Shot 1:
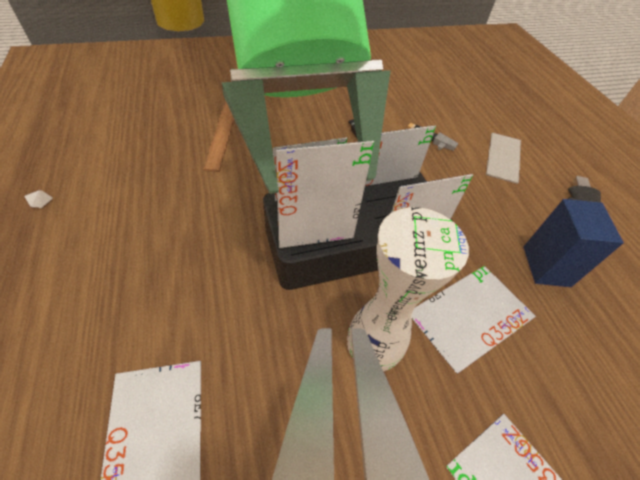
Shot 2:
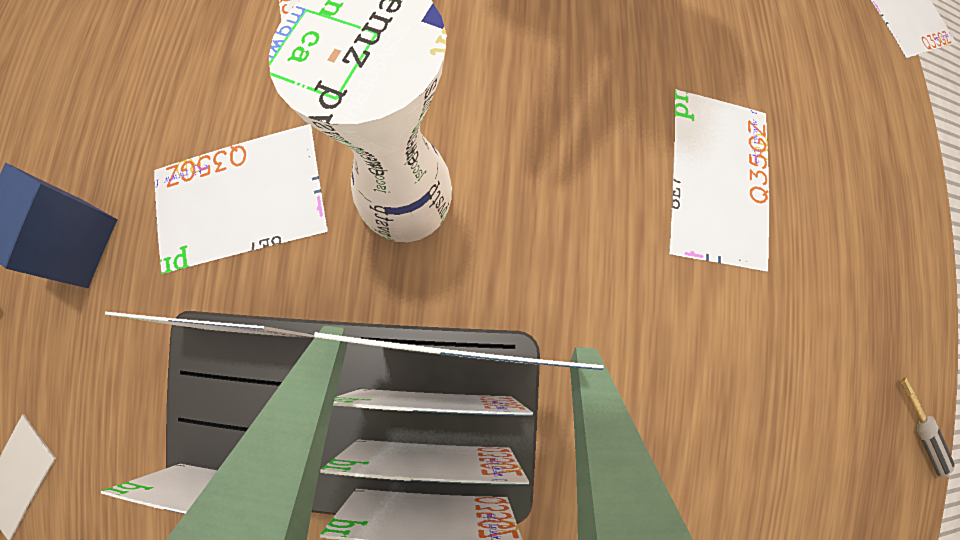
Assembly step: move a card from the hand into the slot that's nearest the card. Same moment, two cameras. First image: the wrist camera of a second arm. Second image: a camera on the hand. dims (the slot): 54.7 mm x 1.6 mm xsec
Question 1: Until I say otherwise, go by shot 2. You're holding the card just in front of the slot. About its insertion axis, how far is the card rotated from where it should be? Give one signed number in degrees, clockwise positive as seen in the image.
+4°
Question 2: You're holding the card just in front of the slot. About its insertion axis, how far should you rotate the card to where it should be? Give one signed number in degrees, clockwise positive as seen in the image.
-4°
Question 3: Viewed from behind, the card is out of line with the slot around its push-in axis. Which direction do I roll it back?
Counterclockwise
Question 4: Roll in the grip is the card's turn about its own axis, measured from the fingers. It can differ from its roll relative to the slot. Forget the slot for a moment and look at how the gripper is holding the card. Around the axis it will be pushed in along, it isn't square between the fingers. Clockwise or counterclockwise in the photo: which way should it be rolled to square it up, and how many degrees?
counterclockwise, 2 degrees
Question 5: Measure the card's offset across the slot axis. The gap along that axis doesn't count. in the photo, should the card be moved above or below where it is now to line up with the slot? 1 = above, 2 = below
1
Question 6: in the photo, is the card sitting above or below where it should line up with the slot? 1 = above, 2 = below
2
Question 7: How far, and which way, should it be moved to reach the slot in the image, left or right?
7 mm left
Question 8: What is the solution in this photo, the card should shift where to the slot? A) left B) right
A
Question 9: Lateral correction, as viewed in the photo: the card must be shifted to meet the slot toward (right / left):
Left
